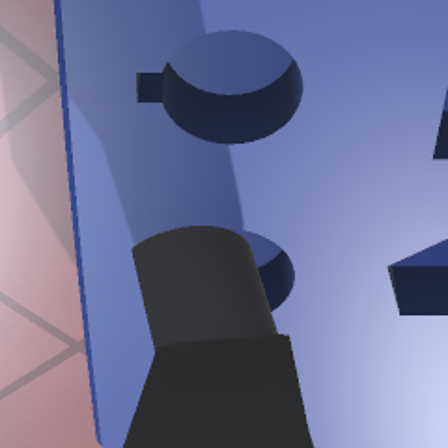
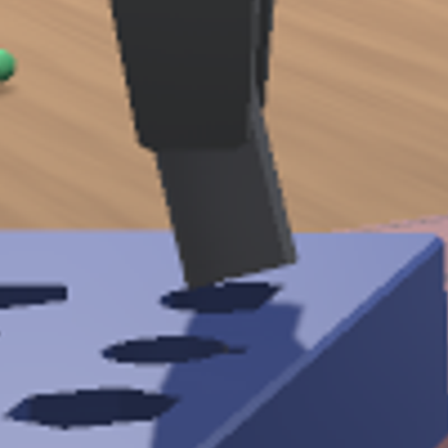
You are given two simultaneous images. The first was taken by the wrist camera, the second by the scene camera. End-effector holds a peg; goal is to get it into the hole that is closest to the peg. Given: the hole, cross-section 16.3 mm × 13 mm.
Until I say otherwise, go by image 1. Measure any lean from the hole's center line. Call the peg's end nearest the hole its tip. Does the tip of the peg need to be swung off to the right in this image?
Yes.

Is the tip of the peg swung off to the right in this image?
No.

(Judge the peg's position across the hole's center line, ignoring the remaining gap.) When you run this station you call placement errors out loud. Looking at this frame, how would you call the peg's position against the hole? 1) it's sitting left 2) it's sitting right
1

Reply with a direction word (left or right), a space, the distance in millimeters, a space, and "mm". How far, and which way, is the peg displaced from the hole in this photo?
left 4 mm

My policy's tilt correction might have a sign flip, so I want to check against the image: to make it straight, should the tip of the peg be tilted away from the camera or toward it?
The tip should be tilted away from the camera.

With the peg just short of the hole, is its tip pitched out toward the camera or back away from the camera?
Out toward the camera

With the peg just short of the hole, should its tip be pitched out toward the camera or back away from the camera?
Back away from the camera

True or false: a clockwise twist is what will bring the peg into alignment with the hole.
True

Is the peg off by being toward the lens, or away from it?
Toward the lens, 6 mm.

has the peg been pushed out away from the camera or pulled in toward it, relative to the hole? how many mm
pulled in toward the camera, 6 mm
